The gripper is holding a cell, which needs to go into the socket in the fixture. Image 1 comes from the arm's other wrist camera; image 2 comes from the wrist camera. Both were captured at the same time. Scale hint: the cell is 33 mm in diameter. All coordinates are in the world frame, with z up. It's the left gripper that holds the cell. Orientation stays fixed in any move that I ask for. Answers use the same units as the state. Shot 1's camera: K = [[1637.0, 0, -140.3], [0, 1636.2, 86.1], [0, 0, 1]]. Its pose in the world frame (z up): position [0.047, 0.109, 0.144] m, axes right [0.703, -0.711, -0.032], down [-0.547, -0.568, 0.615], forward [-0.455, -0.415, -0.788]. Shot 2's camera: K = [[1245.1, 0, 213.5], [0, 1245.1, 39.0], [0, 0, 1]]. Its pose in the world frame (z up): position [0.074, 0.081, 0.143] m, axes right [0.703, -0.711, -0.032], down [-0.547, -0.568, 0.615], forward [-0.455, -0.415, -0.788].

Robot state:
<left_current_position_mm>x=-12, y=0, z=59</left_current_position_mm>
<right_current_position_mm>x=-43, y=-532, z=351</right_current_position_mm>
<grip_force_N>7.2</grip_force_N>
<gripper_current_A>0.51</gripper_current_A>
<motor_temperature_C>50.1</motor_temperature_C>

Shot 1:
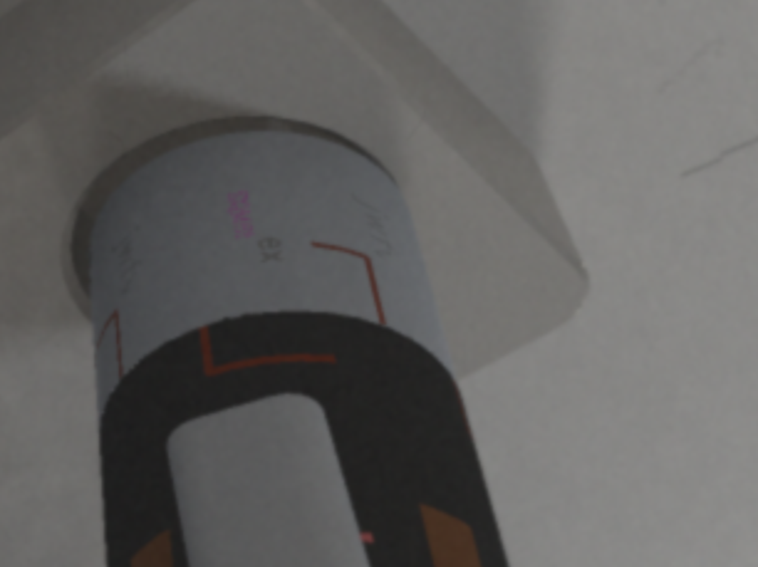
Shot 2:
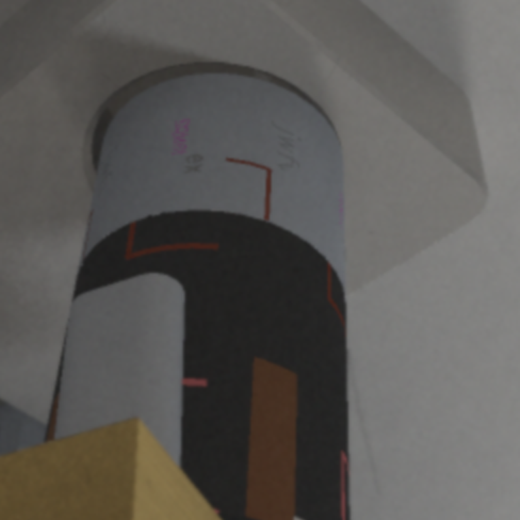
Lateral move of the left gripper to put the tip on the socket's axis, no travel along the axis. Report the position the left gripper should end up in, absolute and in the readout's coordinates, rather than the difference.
x=-14, y=0, z=59
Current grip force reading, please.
7.2 N
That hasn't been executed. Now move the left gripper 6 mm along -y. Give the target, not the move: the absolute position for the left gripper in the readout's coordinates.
x=-12, y=-6, z=59
